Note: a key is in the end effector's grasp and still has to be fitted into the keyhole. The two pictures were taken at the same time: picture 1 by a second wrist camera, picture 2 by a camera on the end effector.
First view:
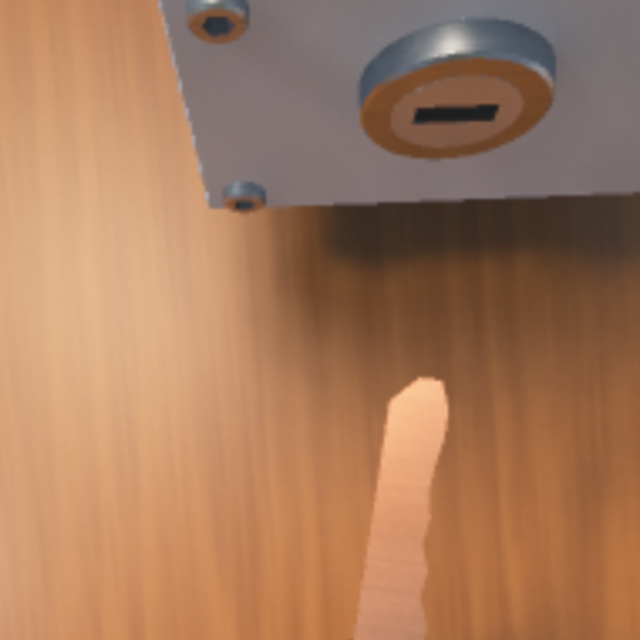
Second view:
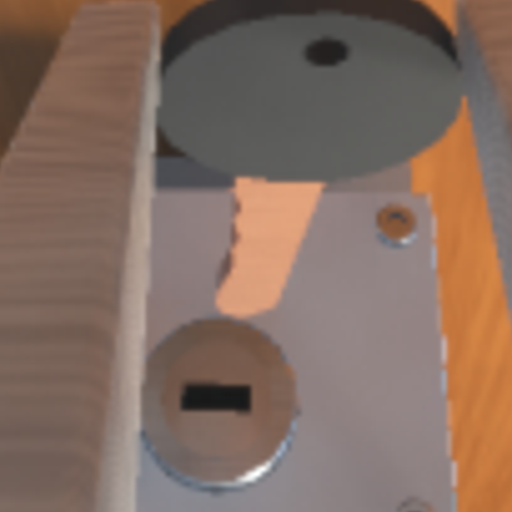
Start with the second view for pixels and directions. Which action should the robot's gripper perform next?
Tilt the key's tail end 10° left and 3° to the near side, pivoting on its tip. Shift the key 0.0034 m left and 0.0018 m to the near side. Then slide it straight in.
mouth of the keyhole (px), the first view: (455, 114)
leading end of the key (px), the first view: (429, 381)
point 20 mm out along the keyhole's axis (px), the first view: (458, 301)
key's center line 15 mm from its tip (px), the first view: (408, 510)
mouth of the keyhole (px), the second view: (216, 397)
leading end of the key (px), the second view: (234, 303)
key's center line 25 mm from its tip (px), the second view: (270, 196)
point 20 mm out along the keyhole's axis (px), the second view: (209, 346)
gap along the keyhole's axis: 0.0282 m
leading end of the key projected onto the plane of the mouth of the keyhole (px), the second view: (240, 380)
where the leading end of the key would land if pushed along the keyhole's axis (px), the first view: (424, 125)
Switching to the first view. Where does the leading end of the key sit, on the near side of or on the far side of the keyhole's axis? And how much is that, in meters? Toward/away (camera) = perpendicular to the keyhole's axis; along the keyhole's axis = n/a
0.0017 m to the far side
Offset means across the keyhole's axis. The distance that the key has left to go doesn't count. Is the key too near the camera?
No
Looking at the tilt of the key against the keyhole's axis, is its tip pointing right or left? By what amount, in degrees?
11° right
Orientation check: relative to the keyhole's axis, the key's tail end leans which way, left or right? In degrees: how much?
11° left
